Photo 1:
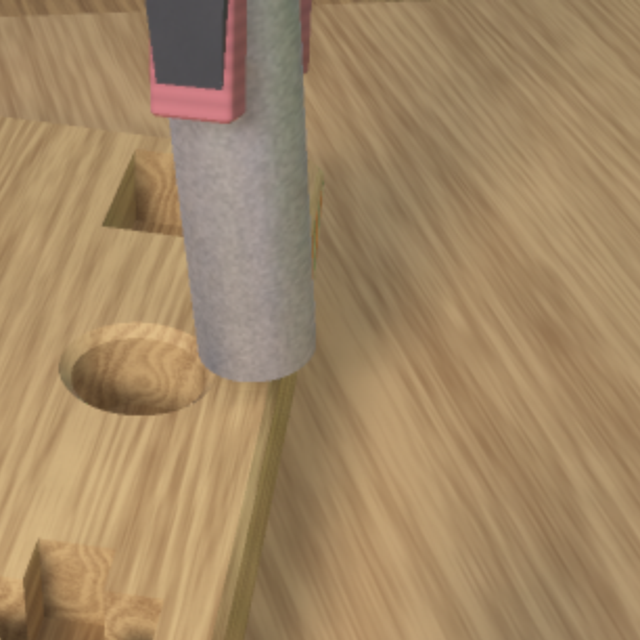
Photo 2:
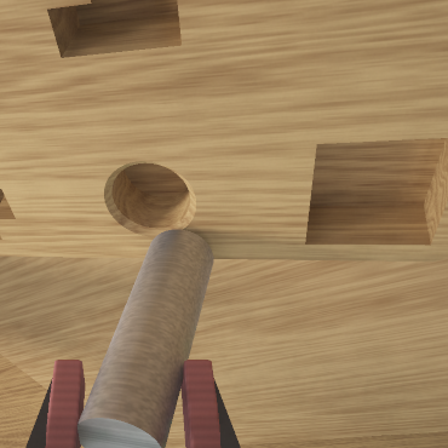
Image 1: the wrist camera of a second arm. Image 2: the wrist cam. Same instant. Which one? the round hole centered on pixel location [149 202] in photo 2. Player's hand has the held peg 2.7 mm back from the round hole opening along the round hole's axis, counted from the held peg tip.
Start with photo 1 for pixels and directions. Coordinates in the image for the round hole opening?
(138, 367)
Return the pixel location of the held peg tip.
(257, 345)
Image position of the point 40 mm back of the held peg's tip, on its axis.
(238, 134)
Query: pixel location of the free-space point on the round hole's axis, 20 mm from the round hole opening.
(138, 266)
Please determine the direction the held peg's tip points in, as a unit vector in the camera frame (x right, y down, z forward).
[0.05, 0.68, 0.73]
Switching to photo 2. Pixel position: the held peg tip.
(180, 257)
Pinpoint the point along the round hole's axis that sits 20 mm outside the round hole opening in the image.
(135, 250)
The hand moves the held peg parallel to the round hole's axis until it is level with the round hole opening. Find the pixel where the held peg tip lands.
(181, 251)
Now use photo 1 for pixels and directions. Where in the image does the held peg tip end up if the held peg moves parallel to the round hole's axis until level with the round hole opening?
(256, 358)
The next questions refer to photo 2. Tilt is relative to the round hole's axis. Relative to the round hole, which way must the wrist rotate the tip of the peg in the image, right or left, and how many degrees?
Left, 5 degrees
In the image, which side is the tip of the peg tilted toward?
Right
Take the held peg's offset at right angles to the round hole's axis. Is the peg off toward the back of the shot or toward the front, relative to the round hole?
Toward the back
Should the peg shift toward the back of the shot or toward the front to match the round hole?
Toward the front
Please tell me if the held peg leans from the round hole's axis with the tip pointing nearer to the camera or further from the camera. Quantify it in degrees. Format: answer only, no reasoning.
further, 6°
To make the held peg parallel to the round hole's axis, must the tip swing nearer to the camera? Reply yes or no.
yes
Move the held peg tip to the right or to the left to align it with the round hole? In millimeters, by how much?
left, 13 mm
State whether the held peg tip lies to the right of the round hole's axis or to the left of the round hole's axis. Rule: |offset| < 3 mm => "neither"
right
